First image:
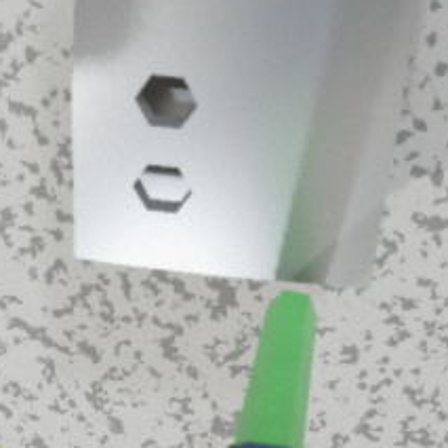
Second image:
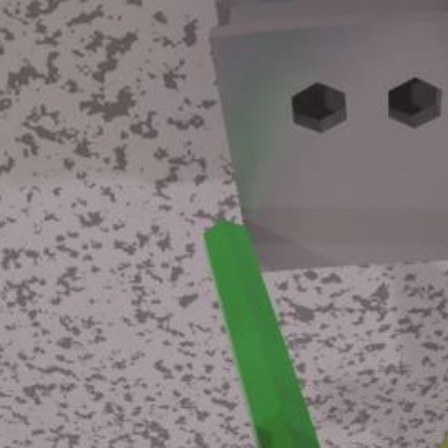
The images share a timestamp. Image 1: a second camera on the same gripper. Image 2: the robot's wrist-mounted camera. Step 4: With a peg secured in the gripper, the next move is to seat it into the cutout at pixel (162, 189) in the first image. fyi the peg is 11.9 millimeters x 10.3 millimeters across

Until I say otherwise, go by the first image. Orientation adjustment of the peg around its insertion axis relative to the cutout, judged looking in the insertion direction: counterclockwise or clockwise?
counterclockwise
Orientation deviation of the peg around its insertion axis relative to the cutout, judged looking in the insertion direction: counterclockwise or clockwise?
clockwise
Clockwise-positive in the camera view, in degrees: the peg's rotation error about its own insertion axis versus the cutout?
5°
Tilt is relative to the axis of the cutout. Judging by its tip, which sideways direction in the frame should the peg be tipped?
Left
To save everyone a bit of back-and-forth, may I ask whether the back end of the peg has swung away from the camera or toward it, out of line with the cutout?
Toward
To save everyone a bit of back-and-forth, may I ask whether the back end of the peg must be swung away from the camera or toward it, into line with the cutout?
Away
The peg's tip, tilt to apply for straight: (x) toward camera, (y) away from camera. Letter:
x
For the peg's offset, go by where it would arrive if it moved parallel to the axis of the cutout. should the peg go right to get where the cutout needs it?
no
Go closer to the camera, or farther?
Closer.
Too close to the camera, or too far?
Too far.
